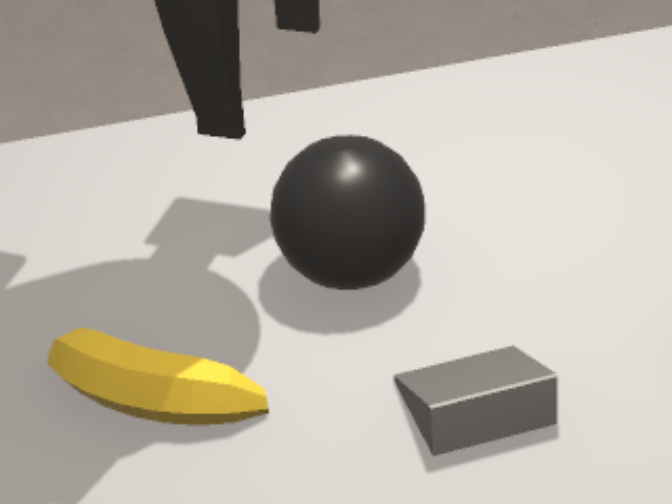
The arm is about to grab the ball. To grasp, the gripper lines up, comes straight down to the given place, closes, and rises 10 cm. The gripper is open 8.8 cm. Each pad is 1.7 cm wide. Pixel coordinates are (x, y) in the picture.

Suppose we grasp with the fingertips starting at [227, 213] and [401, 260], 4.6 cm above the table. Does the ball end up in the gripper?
No.
